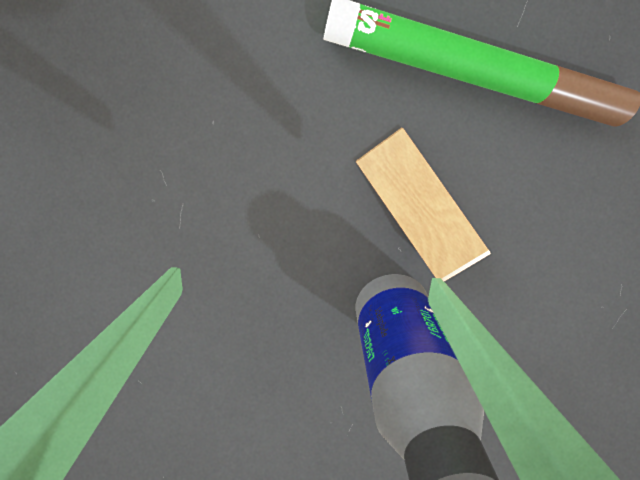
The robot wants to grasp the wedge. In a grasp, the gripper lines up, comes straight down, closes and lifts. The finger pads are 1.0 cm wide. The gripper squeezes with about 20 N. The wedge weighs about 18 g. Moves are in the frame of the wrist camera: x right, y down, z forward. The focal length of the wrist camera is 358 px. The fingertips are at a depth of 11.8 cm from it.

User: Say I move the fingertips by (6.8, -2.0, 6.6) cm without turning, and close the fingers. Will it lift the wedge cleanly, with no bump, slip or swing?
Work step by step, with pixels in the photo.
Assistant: Open fingertips: (364, 226) and (522, 233)
Their height above the table: 1.0 cm
Way in: clear.
The fingers overlap it by 2.0 cm from their tips.
Width at the pads: 4.0 cm
Once gripped, the pads press on it about 10° from head-on.
Weight: about 18 g
Center of mass: (427, 216), 1.1 cm horizontally from the middle of where it's gripped
The pads can hold that.
Answer: Yes
